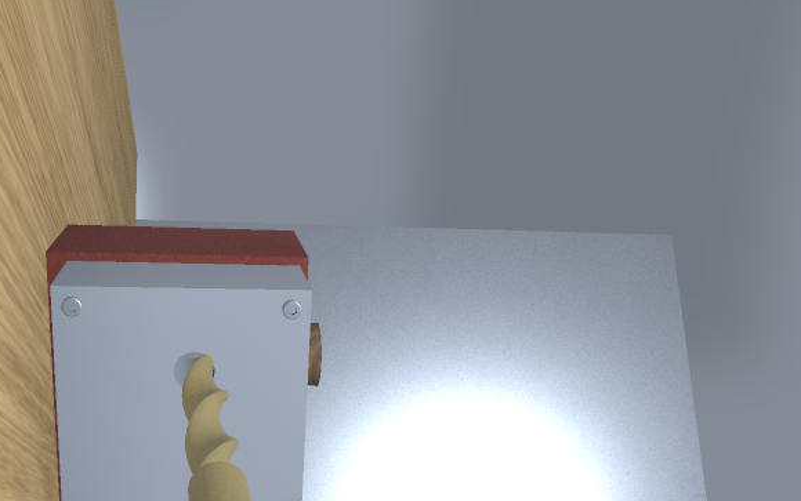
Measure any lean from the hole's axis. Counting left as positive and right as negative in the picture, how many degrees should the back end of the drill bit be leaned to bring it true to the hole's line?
2°

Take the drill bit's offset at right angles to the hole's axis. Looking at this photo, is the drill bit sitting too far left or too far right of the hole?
It's sitting too far right.

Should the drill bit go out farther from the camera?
Yes
